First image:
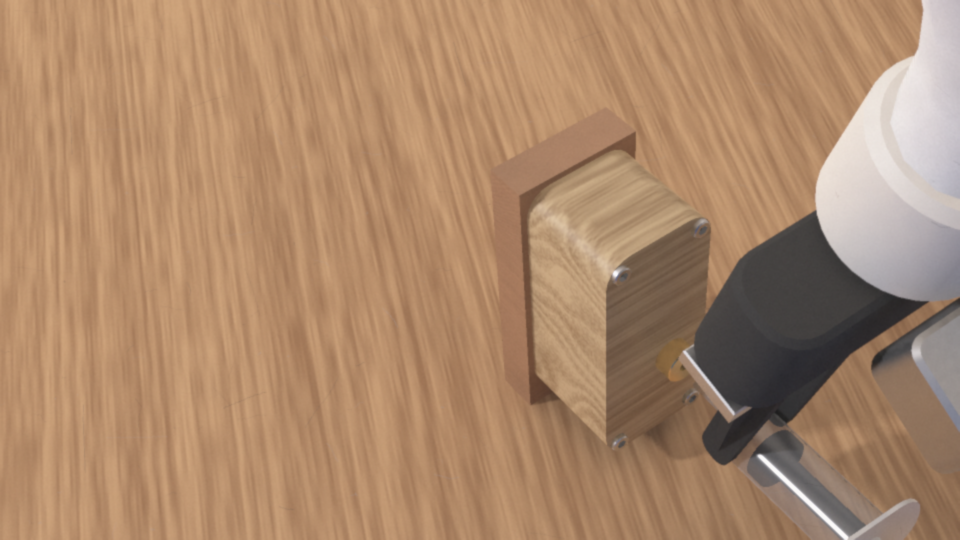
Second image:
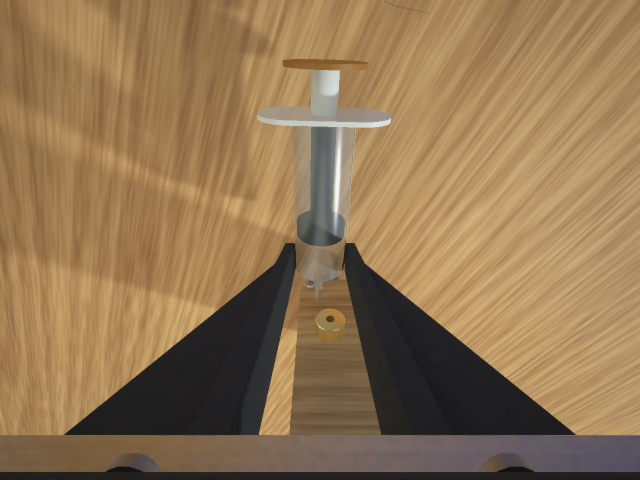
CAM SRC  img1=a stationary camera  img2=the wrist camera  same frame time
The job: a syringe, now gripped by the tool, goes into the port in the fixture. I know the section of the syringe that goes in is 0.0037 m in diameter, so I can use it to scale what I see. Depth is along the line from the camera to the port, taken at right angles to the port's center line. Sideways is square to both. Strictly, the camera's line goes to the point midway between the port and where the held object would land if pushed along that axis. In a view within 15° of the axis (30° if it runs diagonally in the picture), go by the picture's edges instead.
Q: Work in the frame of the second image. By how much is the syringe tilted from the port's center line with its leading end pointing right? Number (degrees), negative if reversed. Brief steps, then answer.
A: Leading end at (318, 298)
50 mm back along its center line: (321, 207)
If it were straight, that would be at (319, 207)
The difference has a component of 2.3 px right
At about 2.49 px/mm, that's 2.3 / 2.49 = 0.9 mm
Its rear end leans asin(0.9 / 50) = 1° that way, so its leading end points left
=> -1

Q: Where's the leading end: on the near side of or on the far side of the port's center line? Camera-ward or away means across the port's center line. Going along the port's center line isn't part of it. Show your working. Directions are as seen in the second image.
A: The second image: leading end at (318, 298), port at (330, 318)
The first image: leading end at (696, 383), port at (684, 366)
Let g be the gap along the axis, d the offset away from the second image's camera, and s the offset to the right in the second image
s ≈ -5.8 mm
In the second image it looks 9.6 mm out along the axis: 0.67 g + 0.75 d + 0.02 s = 9.6
In the first image it looks 7.0 mm out along the axis: 0.88 g + 0.4 d - 0.24 s = 7.0
Solving: g = 0.8 mm, d = 12.2 mm
=> Far side
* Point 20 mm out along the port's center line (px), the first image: (723, 402)
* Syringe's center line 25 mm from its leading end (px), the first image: (743, 428)
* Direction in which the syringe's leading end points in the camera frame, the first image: [-0.57, -0.57, 0.59]
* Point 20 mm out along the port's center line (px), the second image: (331, 286)
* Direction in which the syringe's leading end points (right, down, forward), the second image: [-0.02, 0.83, 0.55]
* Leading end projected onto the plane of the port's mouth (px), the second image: (318, 299)
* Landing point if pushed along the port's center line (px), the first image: (694, 382)
